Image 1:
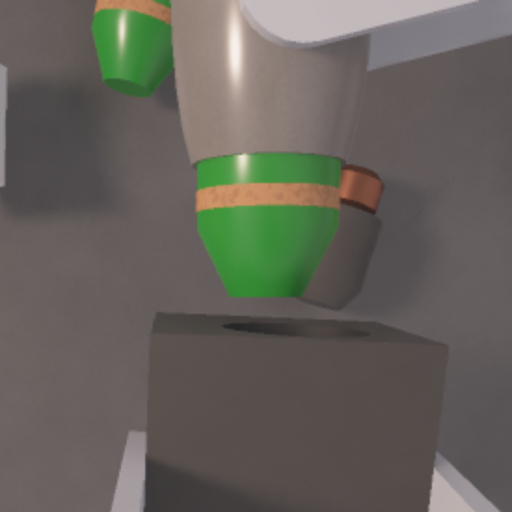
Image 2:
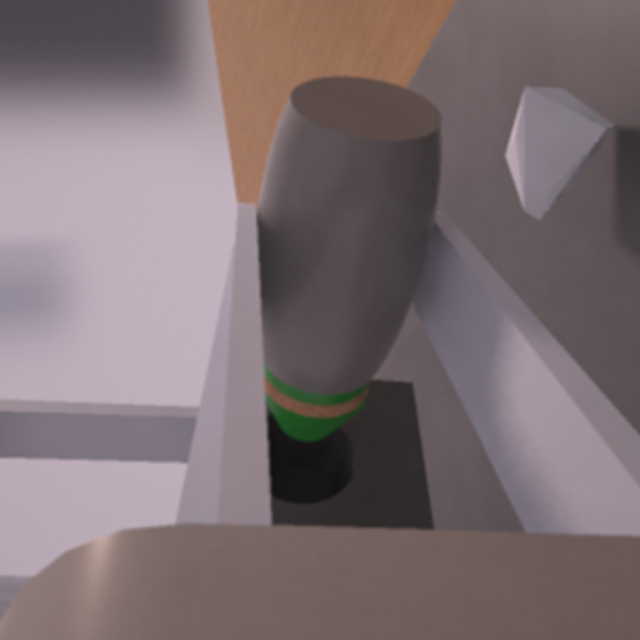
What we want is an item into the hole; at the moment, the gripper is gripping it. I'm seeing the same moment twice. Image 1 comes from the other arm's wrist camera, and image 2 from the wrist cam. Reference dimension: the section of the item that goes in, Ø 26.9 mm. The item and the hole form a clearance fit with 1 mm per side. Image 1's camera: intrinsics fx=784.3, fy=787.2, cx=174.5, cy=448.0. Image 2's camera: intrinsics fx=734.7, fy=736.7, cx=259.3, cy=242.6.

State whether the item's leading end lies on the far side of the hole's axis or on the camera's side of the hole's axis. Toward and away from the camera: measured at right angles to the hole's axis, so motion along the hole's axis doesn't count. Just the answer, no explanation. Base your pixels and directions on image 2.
far side
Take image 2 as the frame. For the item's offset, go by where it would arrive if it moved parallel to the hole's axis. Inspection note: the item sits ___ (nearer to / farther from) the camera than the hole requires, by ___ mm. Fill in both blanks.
Farther from, 6.2 mm
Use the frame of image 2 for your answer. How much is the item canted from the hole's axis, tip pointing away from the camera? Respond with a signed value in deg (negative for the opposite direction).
-3
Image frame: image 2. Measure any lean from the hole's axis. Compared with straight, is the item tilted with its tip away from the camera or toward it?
It's tilted with its tip toward the camera.
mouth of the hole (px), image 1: (295, 329)
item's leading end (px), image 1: (265, 296)
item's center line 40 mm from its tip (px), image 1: (270, 75)
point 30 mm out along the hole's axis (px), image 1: (308, 167)
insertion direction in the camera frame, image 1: [-0.04, 0.97, 0.24]
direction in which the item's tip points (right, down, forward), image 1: [0.00, 0.98, 0.20]
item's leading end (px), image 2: (305, 419)
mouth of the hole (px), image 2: (299, 454)
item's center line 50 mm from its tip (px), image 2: (335, 261)
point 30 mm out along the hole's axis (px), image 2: (310, 371)
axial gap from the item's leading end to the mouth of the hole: 6.0 mm
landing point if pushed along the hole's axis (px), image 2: (303, 434)
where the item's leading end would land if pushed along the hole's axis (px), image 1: (263, 327)
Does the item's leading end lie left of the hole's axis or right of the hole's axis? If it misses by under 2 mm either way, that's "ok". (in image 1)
left
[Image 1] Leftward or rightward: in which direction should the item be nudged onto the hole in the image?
Rightward
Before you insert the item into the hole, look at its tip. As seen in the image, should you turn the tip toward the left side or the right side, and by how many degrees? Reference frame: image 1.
The left side, 3 degrees
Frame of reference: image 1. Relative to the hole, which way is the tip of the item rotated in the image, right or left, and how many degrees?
Right, 3 degrees
